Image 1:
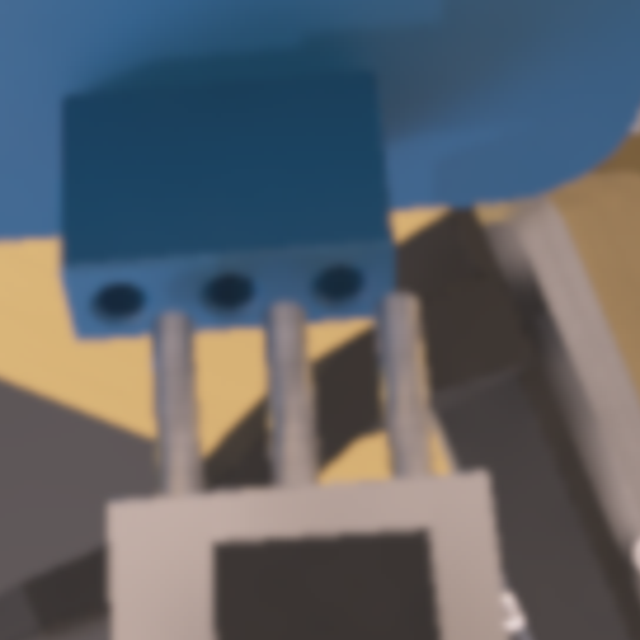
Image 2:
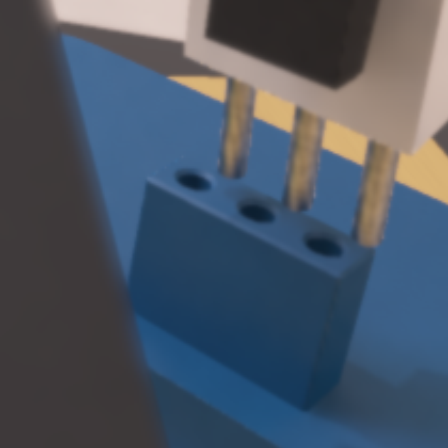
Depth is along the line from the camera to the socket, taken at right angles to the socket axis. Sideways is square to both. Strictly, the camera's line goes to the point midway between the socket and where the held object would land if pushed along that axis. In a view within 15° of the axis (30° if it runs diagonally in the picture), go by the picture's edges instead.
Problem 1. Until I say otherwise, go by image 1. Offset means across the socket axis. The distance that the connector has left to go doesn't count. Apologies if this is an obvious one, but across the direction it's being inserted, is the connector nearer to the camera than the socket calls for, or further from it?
nearer
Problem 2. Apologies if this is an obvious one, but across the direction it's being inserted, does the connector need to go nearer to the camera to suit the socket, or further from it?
further
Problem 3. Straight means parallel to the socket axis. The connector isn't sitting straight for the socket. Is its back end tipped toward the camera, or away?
Away
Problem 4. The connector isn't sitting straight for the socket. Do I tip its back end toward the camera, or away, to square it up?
Toward
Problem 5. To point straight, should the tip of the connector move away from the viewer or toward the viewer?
away
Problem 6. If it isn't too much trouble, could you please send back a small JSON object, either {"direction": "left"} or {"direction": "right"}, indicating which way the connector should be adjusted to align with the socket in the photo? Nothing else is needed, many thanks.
{"direction": "left"}
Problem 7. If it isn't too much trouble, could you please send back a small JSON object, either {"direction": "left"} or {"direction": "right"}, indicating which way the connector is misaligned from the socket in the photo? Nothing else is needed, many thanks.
{"direction": "right"}
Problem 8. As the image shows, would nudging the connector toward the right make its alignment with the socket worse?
Yes
